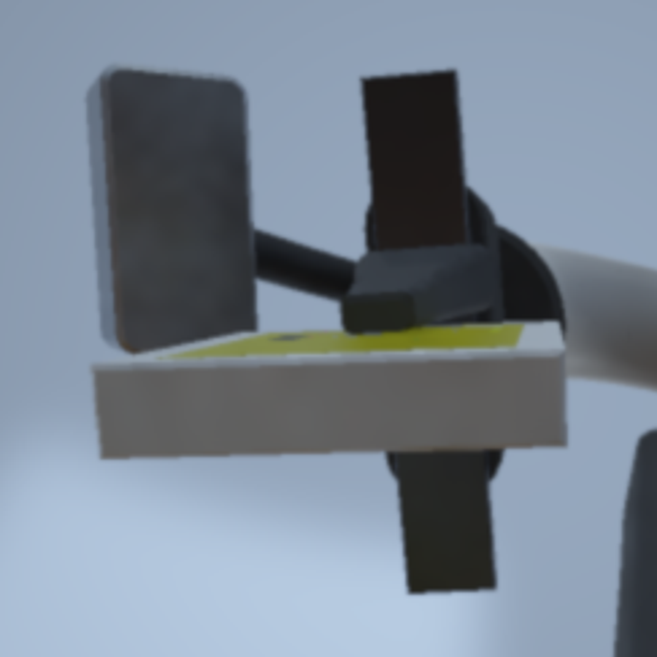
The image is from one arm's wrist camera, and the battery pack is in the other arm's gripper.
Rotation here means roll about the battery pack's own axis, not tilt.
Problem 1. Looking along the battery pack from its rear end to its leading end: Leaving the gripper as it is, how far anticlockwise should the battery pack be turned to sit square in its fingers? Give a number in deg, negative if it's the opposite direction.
-2
